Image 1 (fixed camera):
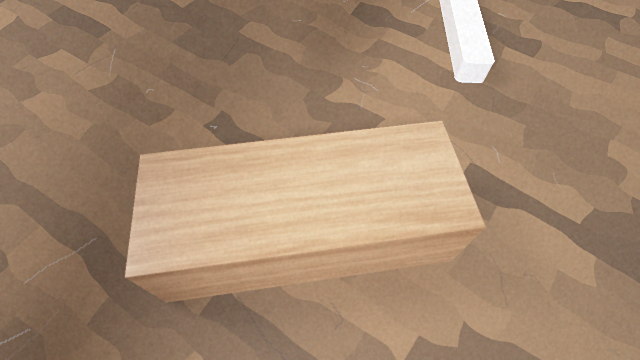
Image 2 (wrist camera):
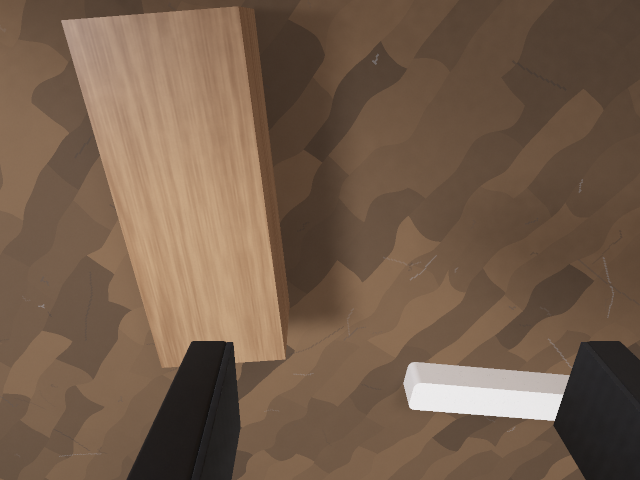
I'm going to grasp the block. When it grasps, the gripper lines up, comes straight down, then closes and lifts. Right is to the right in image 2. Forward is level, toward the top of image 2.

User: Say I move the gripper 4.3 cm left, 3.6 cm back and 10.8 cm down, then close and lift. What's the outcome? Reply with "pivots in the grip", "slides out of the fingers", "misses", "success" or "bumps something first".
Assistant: bumps something first
